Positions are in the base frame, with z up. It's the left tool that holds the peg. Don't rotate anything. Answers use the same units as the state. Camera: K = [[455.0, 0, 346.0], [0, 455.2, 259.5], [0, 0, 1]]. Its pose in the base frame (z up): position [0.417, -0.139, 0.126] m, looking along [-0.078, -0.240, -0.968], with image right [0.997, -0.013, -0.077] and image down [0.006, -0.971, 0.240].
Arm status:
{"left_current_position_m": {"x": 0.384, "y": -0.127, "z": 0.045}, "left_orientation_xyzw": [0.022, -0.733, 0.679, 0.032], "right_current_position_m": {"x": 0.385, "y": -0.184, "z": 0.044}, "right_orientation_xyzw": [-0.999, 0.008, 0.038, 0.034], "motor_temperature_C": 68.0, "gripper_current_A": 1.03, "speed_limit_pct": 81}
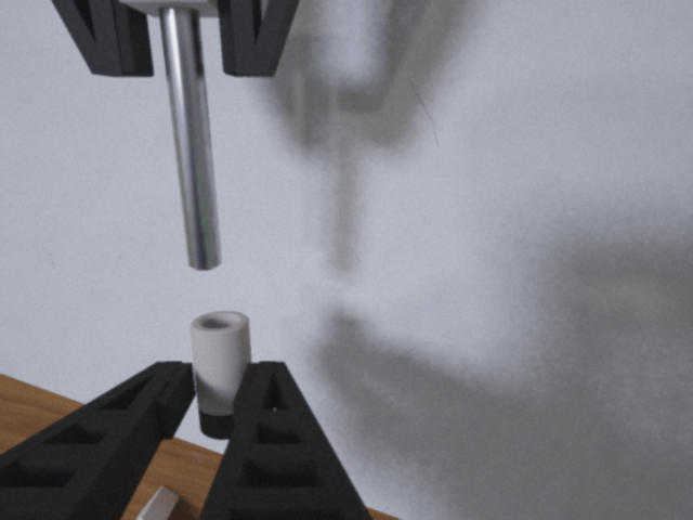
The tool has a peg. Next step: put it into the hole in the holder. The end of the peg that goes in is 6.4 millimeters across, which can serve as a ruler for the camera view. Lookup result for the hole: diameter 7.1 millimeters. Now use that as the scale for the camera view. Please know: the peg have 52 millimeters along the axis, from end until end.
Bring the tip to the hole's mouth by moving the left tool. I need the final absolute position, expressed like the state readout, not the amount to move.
{"x": 0.386, "y": -0.138, "z": 0.045}
